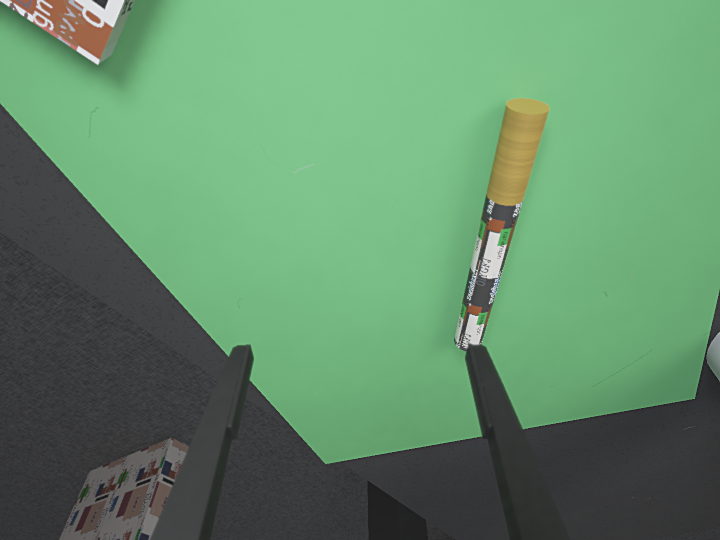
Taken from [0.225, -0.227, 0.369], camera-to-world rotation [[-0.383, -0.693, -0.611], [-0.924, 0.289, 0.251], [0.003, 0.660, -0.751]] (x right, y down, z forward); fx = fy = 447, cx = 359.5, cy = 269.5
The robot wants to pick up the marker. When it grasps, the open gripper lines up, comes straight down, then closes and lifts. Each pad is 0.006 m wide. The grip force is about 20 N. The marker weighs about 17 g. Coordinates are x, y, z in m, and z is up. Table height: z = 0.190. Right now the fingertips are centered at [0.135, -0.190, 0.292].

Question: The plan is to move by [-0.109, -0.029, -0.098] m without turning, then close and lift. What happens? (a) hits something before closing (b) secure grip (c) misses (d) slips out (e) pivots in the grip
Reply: b

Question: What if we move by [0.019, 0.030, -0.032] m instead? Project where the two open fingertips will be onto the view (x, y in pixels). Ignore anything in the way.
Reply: [155, 259] and [339, 258]

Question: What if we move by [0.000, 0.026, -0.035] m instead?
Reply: [204, 289] and [372, 288]

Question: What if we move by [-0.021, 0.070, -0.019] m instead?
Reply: [130, 389] and [286, 389]

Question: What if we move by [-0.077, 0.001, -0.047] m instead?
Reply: [359, 367] and [486, 366]
